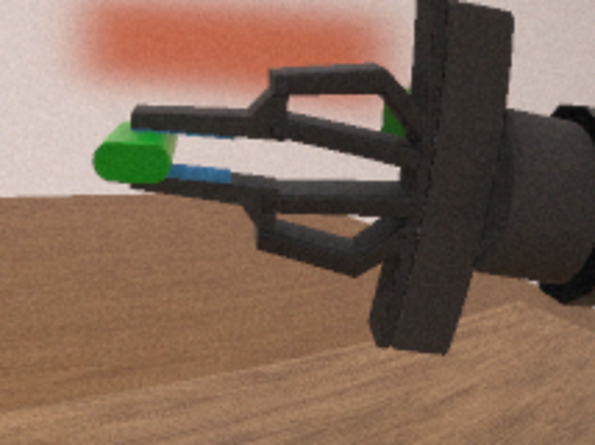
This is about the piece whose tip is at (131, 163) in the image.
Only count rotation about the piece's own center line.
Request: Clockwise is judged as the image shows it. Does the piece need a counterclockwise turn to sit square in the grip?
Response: no
